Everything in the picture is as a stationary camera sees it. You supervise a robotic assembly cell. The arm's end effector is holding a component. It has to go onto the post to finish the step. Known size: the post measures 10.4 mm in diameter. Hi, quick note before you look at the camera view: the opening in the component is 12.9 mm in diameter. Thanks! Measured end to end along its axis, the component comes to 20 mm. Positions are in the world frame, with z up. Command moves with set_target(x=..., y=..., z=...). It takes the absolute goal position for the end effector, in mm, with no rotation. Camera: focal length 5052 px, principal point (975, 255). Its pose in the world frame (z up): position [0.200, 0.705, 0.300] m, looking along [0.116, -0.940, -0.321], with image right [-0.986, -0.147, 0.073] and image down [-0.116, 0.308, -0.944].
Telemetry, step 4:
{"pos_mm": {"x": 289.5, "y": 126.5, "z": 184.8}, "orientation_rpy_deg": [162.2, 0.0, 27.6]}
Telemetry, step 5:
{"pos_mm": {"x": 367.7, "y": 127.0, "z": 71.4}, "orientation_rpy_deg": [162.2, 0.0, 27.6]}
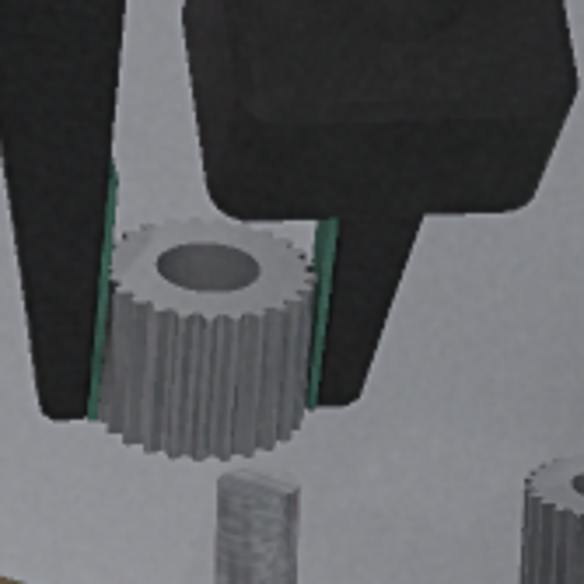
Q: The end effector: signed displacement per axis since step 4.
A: {"x": 78.2, "y": 0.5, "z": -113.4}
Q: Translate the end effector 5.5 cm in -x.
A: set_target(x=312.7, y=127.0, z=71.4)
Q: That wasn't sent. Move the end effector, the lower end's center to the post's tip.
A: set_target(x=359.9, y=126.0, z=62.0)
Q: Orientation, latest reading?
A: [162.2, 0.0, 27.6]
